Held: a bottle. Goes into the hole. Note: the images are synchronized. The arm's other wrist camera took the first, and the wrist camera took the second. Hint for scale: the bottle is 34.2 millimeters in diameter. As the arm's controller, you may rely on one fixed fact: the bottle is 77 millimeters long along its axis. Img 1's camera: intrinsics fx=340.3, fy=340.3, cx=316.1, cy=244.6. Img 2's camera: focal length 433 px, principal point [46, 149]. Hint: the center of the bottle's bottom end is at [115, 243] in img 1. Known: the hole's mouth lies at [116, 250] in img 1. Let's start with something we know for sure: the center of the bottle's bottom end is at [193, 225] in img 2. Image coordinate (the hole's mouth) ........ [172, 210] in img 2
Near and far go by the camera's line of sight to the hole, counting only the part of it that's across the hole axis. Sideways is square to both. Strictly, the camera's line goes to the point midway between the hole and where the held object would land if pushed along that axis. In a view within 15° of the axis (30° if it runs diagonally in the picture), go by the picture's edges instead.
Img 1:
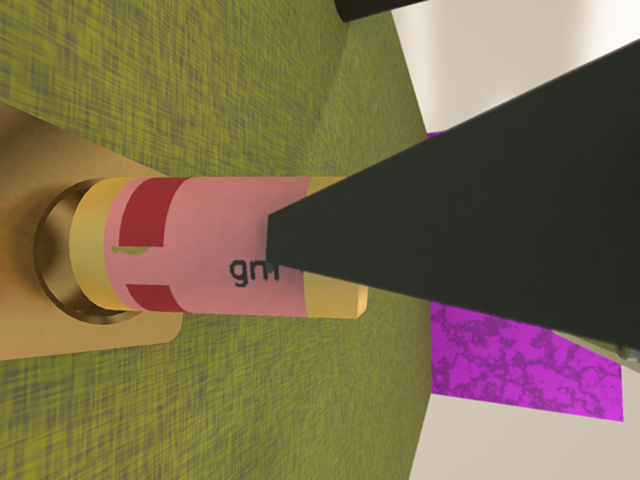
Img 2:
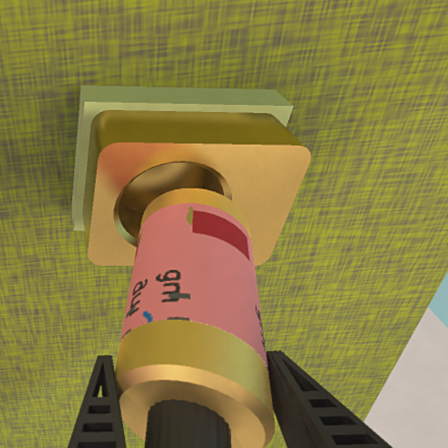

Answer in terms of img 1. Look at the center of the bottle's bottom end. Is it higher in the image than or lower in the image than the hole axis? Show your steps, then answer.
Leading end at [115, 243], hole at [116, 250]
Gap along the axis ≈ 6.9 mm
Pushed straight in, it lands at [98, 244]
Its miss has a component of 7.2 px toward the top of the picture
Scale that way ≈ 3.59 px/mm
Offset = 7.2 / 3.59 = 2.0 mm
Answer: Higher
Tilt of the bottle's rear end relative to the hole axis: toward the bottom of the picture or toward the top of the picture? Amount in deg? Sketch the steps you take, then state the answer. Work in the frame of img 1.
Leading end at [115, 243]
30 mm back along its center line: [225, 245]
If it were straight, that would be at [204, 241]
The difference has a component of 4.7 px toward the bottom of the picture
At about 4.14 px/mm, that's 4.7 / 4.14 = 1.1 mm
Its rear end leans asin(1.1 / 30) = 2° that way, so its leading end points toward the top of the picture
Answer: 2° down
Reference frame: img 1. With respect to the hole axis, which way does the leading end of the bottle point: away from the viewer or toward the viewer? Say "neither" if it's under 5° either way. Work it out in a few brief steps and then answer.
Leading end at [115, 243]
30 mm back along its center line: [225, 245]
If it were straight, that would be at [204, 241]
The difference has a component of 25.5 px away from the viewer
At about 2.77 px/mm, that's 25.5 / 2.77 = 9.2 mm
Its rear end leans asin(9.2 / 30) = 18° that way, so its leading end points toward the viewer
Answer: Toward
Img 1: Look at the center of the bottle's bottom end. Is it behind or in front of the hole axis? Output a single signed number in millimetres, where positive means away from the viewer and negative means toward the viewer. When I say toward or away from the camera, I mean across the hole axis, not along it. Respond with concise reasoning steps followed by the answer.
Img 1: leading end at [115, 243], hole at [116, 250]
Img 2: leading end at [193, 225], hole at [172, 210]
Let g be the gap along the axis, d the offset away from img 1's camera, and s the offset downward in img 1
s ≈ -2.0 mm
In img 1 it looks -0.3 mm out along the axis: 0.59 g + 0.81 d + 0.01 s = -0.3
In img 2 it looks 7.2 mm out along the axis: 0.68 g - 0.2 d - 0.7 s = 7.2
Solving: g = 6.9 mm, d = -5.4 mm
Answer: -5.4
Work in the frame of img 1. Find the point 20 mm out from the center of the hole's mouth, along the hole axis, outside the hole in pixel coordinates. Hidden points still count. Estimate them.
[168, 250]
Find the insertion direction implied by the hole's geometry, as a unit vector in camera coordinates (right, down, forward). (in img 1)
[-0.92, 0.02, 0.40]
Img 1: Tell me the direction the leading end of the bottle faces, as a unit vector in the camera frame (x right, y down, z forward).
[-1.00, -0.02, 0.10]
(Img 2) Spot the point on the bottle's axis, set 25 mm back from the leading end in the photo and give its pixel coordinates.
[192, 281]
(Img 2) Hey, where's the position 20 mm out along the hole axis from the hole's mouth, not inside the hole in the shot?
[189, 251]
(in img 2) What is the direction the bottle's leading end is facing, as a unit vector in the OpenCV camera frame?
[0.29, -0.51, 0.81]
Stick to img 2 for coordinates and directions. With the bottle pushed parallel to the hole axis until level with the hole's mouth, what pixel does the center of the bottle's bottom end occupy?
[187, 212]
